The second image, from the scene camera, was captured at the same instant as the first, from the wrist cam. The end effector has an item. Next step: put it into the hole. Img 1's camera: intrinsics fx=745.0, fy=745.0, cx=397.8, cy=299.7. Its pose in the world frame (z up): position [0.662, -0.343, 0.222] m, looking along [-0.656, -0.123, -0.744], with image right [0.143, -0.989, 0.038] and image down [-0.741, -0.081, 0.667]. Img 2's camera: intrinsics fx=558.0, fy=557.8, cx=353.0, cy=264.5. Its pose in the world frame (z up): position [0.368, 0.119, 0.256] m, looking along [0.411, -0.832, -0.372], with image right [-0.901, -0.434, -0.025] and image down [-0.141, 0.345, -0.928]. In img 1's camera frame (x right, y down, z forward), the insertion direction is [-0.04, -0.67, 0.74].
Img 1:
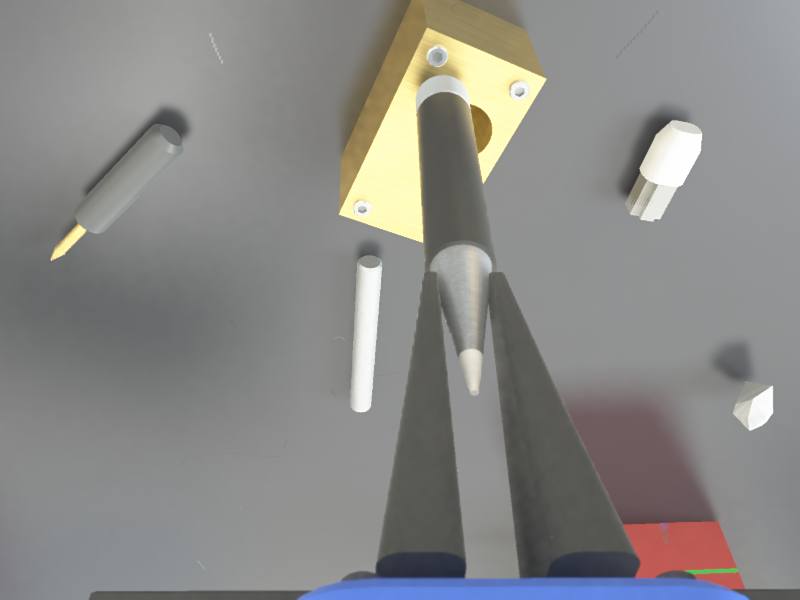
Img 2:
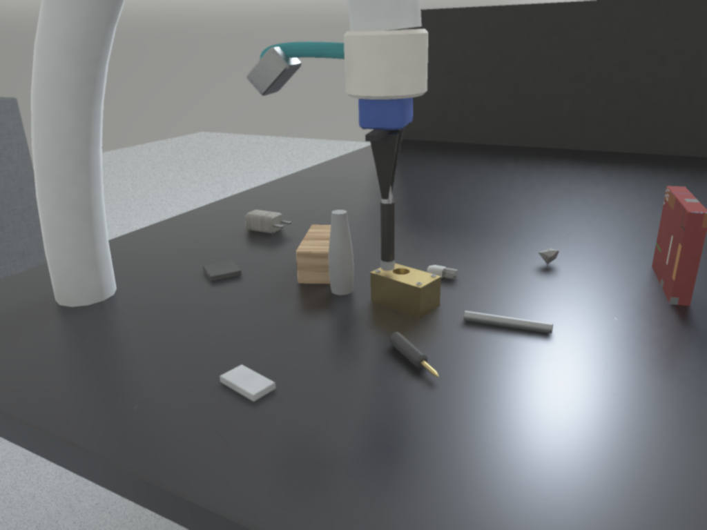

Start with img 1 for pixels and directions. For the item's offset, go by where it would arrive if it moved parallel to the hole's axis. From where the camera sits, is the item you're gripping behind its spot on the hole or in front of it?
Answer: In front
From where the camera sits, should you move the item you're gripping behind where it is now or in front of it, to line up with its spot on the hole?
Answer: Behind
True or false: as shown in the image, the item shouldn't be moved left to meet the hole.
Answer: True
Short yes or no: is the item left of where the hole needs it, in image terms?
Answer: Yes
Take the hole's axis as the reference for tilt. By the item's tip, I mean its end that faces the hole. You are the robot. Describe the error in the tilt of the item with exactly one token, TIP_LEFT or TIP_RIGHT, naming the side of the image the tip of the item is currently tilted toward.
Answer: TIP_RIGHT
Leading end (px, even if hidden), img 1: [441, 98]
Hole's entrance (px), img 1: [460, 132]
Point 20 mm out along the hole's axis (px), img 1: [468, 170]
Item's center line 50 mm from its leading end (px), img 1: [453, 205]
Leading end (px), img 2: [387, 268]
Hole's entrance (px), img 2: [401, 271]
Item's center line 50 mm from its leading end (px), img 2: [387, 222]
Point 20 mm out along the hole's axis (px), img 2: [401, 253]
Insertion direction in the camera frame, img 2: [0.02, 0.93, 0.37]
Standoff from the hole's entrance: 4 mm
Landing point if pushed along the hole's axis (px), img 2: [387, 272]
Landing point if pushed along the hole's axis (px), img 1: [440, 91]
